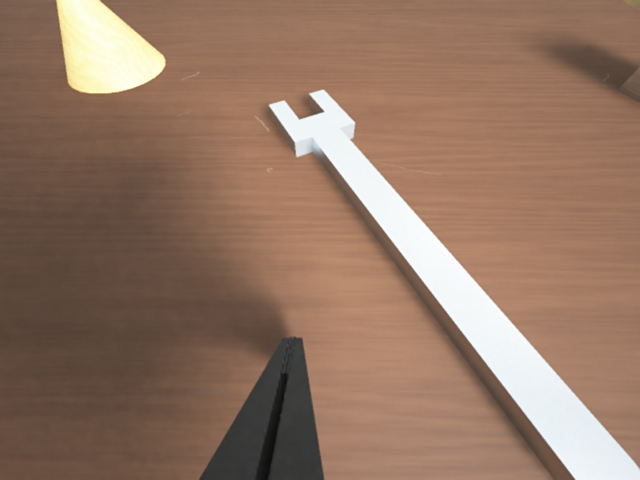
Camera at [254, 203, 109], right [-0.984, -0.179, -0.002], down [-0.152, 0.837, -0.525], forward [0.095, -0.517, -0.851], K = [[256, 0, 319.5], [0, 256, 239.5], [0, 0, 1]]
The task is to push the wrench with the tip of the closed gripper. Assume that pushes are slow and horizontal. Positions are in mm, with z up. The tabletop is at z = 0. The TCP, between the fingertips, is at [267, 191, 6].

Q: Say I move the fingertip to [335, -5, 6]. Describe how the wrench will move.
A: It slides along with almost no turn.
